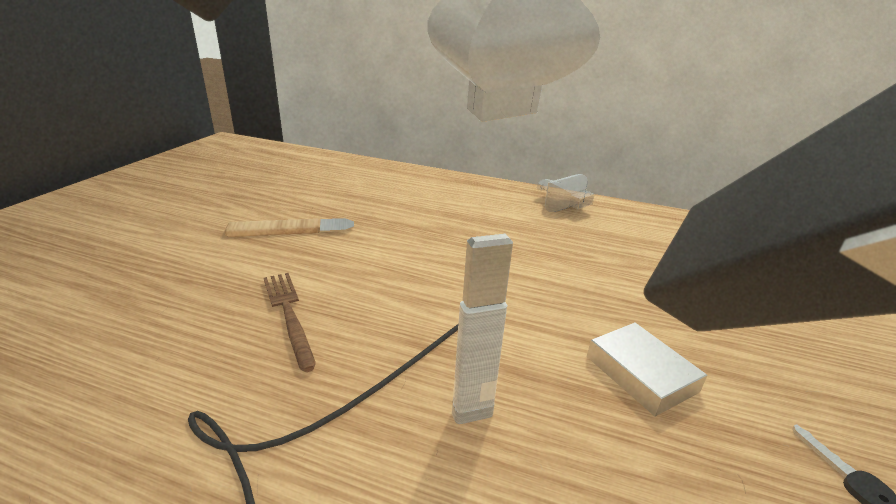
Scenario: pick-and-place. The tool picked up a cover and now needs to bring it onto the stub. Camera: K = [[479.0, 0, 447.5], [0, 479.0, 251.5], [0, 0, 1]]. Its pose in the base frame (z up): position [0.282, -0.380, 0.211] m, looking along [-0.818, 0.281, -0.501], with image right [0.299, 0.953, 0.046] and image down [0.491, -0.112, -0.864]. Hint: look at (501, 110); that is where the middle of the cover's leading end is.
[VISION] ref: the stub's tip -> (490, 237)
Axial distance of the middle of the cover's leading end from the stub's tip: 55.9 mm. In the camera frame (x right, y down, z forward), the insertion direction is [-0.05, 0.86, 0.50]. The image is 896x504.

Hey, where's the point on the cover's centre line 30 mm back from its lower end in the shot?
(513, 26)
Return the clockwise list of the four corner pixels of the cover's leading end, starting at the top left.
(465, 108), (520, 100), (538, 113), (481, 122)
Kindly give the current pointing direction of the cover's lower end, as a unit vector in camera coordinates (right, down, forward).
[-0.05, 0.75, 0.65]
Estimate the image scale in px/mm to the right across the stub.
2.3
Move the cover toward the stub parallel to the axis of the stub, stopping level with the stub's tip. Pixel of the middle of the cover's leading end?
(488, 240)
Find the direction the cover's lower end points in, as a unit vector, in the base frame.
[-0.18, 0.05, -0.98]
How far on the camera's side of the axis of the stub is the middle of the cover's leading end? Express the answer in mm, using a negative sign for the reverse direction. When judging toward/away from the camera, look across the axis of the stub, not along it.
3
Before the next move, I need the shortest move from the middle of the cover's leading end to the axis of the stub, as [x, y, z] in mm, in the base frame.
[-2.5, 1.8, 0.0]
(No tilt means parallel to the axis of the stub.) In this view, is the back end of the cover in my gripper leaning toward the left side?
No
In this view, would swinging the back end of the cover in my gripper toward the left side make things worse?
No
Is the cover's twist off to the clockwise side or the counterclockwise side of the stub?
counterclockwise
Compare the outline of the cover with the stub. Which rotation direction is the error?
Counterclockwise
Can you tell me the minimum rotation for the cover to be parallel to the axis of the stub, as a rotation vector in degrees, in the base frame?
[-3, -10, 0]
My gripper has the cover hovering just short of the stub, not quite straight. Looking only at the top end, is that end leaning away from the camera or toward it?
Toward the camera.
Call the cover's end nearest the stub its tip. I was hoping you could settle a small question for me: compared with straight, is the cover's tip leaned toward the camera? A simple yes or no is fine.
No
